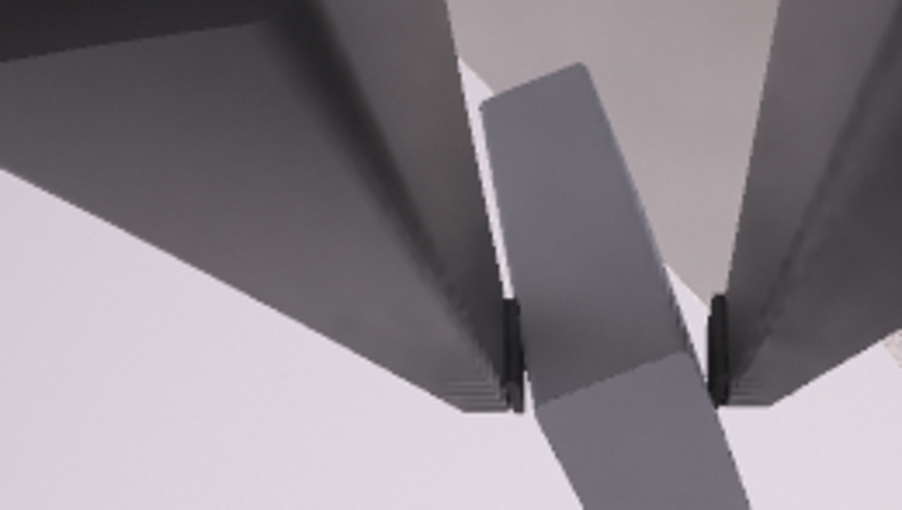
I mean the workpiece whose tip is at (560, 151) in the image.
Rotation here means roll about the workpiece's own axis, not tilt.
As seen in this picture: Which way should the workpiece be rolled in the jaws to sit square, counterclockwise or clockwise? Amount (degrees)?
18.8° clockwise
